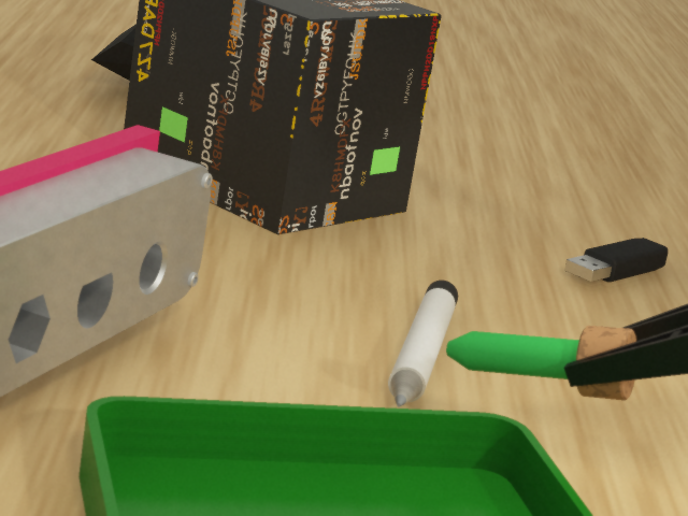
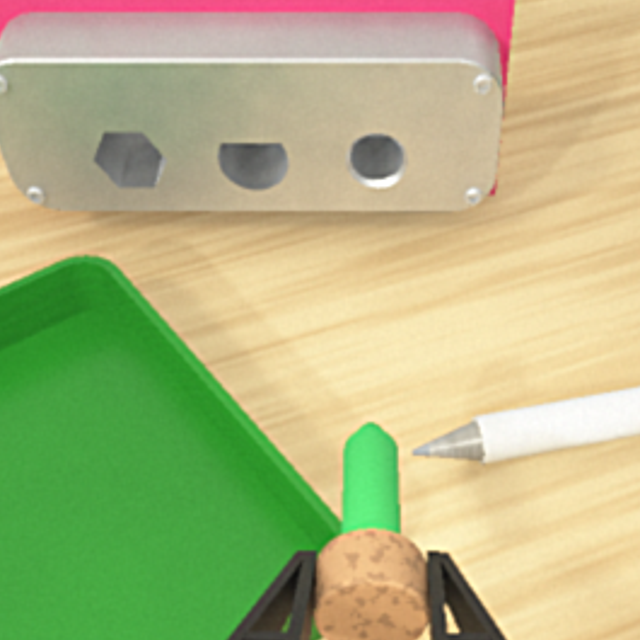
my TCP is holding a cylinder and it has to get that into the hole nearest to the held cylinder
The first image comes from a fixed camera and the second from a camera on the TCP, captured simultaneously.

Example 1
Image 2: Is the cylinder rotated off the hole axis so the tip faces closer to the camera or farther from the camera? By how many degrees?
12° farther
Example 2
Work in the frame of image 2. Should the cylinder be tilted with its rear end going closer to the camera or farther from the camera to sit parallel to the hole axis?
farther
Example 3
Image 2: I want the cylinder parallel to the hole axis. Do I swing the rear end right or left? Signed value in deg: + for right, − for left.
-1
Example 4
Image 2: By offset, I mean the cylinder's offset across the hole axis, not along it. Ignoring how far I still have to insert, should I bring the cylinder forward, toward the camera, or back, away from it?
I should bring it back.
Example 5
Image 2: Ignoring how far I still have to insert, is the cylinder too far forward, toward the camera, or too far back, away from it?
It's too far forward.
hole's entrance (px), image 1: [153, 267]
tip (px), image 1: [448, 348]
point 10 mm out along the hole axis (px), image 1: [184, 277]
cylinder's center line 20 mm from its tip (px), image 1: [522, 355]
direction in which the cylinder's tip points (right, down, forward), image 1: [-0.92, -0.06, 0.38]
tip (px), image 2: [370, 429]
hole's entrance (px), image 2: [376, 160]
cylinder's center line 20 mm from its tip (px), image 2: [371, 500]
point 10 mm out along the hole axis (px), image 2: [376, 186]
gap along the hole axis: 8.86 cm
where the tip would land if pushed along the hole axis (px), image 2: [376, 149]
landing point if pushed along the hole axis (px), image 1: [155, 257]
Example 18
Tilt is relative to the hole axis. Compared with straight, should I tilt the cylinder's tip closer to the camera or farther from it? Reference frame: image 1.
Closer to the camera.
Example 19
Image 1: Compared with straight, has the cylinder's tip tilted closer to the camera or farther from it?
Farther from the camera.
